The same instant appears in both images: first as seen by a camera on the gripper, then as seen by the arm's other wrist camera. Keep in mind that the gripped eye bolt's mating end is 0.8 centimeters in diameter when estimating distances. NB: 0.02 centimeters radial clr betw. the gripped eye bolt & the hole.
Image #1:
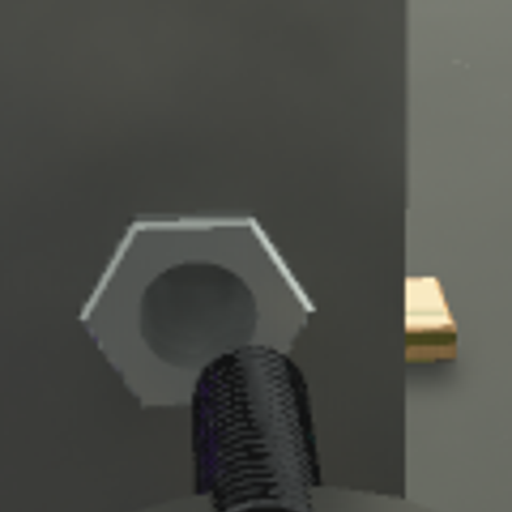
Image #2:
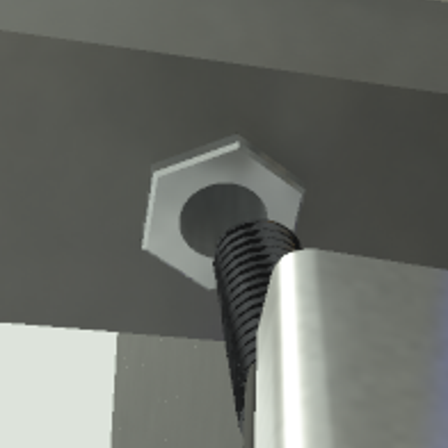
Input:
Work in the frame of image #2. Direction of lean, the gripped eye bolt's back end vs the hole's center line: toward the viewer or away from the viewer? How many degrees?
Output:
0.0°
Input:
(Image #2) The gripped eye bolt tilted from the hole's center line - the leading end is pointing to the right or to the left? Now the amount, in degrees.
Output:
0.0°
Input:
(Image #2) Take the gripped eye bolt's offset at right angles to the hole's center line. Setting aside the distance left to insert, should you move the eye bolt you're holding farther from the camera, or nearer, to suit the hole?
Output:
Farther
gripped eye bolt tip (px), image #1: (249, 395)
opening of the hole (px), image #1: (197, 316)
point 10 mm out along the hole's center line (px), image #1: (200, 376)
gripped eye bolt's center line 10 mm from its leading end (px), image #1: (255, 462)
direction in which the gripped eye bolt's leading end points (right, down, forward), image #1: [-0.15, -0.41, 0.90]
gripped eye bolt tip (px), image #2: (256, 255)
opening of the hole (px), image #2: (223, 221)
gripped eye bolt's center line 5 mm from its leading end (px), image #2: (263, 287)
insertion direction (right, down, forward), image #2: [-0.15, -0.66, 0.73]
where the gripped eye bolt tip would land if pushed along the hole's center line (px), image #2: (244, 194)
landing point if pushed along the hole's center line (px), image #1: (243, 333)
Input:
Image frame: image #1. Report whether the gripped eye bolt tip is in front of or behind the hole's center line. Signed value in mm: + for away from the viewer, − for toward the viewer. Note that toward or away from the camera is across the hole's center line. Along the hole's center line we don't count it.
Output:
1.5
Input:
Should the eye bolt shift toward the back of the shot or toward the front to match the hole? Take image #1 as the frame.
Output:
Toward the front
